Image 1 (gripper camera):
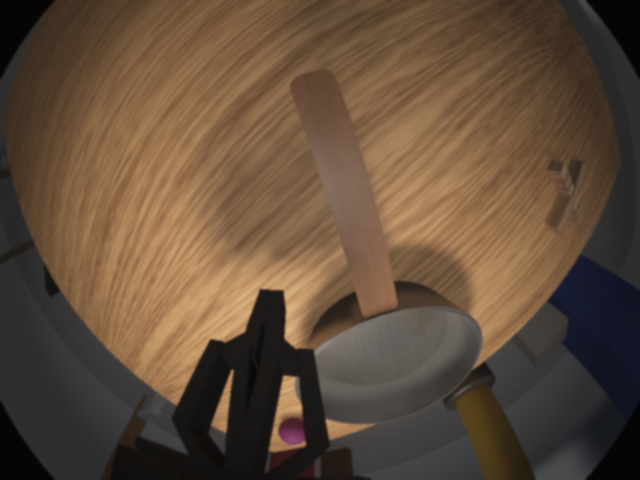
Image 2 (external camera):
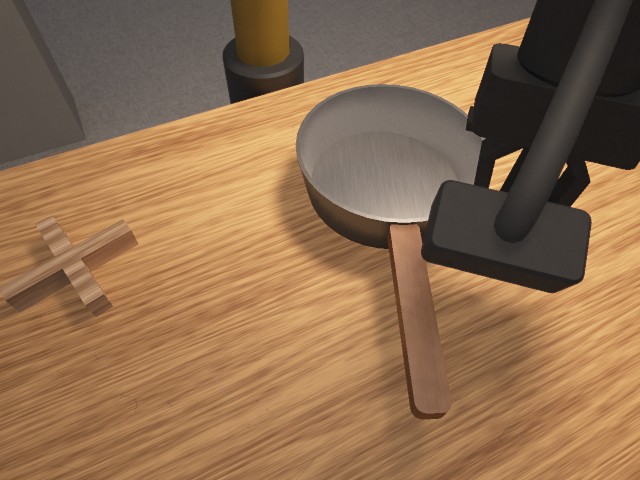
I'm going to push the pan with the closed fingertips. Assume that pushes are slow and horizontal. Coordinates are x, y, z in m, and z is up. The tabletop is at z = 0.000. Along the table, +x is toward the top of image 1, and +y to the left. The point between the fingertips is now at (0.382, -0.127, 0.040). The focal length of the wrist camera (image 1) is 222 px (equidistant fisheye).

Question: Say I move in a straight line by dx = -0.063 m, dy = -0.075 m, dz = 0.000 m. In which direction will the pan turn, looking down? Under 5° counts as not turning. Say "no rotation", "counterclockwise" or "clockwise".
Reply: no rotation

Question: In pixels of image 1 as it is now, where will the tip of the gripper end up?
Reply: (380, 363)

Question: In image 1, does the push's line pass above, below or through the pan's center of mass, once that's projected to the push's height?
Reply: Through it
